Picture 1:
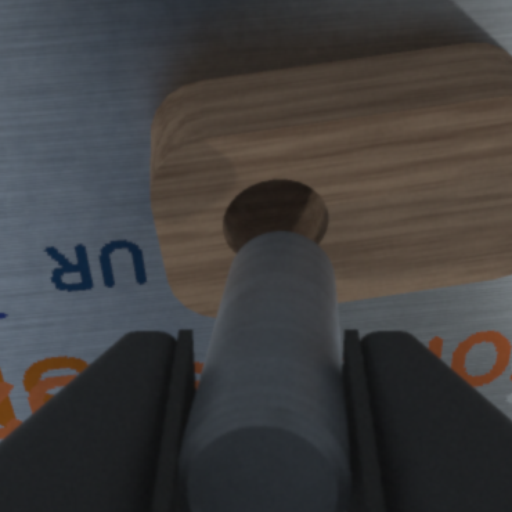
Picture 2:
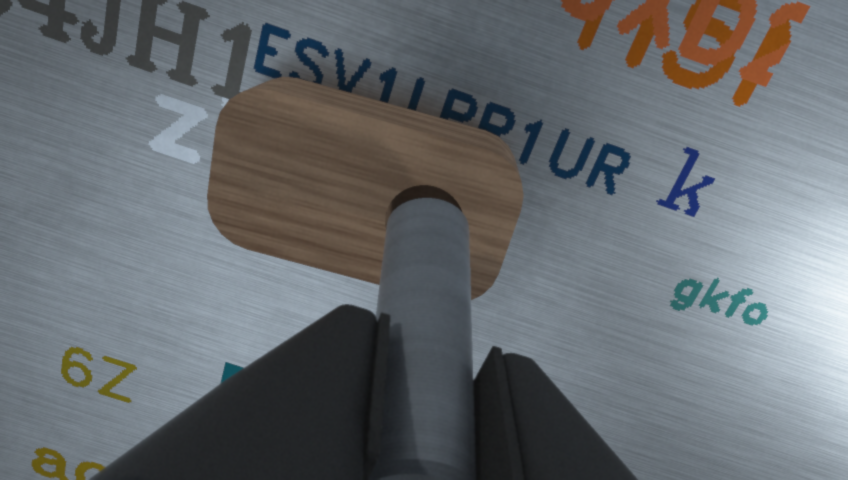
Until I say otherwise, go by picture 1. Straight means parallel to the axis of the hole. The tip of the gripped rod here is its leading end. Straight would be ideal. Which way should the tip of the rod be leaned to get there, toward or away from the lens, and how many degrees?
Toward the lens, 20.6°
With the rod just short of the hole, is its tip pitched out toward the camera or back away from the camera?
Back away from the camera
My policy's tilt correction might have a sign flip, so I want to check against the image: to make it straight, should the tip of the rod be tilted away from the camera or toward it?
The tip should be tilted toward the camera.
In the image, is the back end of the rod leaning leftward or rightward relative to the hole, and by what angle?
Leftward, 5.7°
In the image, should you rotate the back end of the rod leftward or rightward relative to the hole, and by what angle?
Rightward, 5.7°
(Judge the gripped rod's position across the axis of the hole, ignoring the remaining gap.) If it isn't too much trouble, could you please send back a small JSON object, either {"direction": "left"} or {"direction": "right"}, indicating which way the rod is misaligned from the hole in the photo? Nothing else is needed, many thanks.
{"direction": "left"}
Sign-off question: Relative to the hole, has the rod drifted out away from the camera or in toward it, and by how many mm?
Out away from the camera, 3.5 mm
